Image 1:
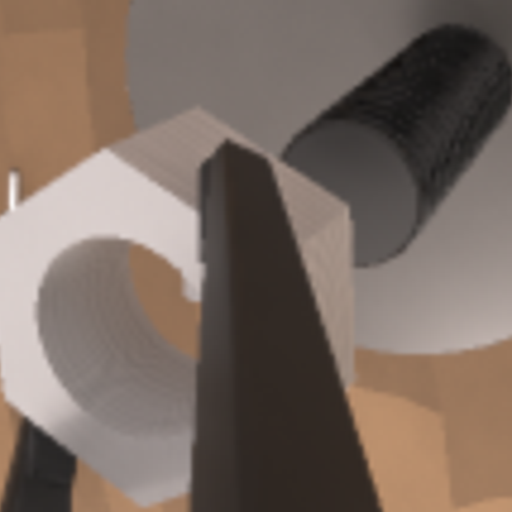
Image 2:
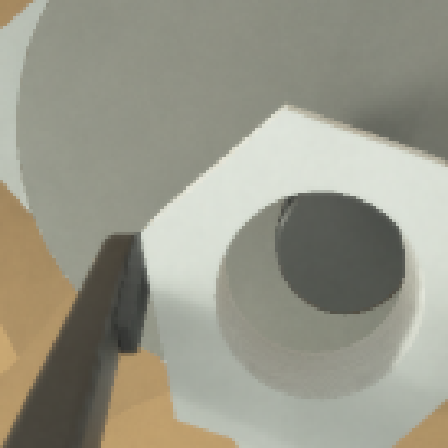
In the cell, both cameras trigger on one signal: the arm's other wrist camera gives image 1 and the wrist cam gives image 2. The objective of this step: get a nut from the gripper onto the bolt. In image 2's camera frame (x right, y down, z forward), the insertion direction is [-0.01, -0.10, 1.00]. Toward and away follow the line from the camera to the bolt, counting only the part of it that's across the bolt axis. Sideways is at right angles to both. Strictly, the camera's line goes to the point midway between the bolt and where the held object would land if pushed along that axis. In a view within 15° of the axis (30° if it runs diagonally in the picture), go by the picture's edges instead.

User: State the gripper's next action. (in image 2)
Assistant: Swing the nut's back end 2° left and 4° down in the image, pivoting on its leading end. Shift the nut 4.3 mm right and 5.2 mm down in the image. Then slide it straight on.
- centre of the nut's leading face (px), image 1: (212, 278)
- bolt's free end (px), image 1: (346, 197)
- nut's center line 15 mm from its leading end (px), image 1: (149, 322)
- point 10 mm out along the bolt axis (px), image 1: (321, 222)
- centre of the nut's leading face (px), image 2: (316, 263)
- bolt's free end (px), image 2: (345, 248)
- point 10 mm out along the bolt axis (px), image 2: (345, 263)
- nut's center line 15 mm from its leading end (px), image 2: (319, 286)
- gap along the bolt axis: 30.3 mm
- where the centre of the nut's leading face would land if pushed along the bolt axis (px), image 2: (319, 217)
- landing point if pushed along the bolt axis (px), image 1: (304, 193)

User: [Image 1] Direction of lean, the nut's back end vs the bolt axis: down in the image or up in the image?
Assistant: up
